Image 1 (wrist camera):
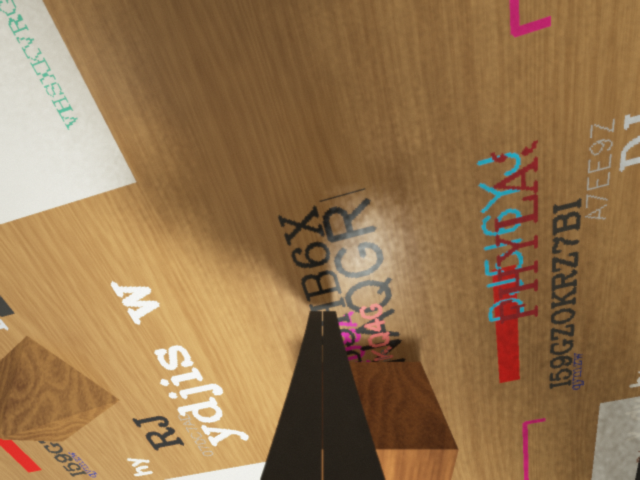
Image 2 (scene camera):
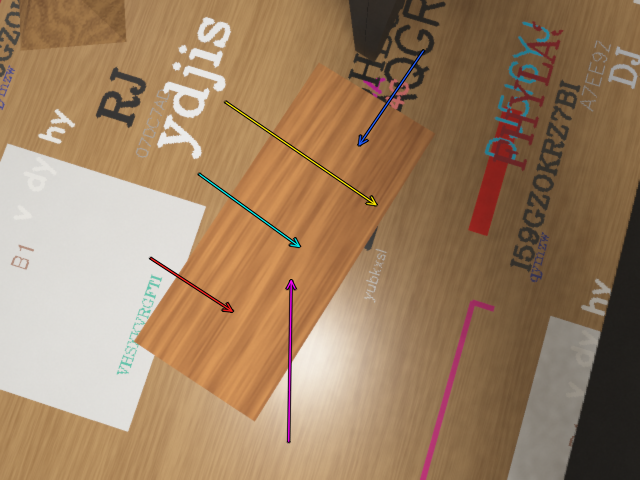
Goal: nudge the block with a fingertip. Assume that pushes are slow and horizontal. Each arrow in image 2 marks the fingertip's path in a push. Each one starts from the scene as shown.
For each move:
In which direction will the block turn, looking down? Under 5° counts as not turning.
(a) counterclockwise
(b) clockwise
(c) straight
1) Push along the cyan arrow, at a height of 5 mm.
c
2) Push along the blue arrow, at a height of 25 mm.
c
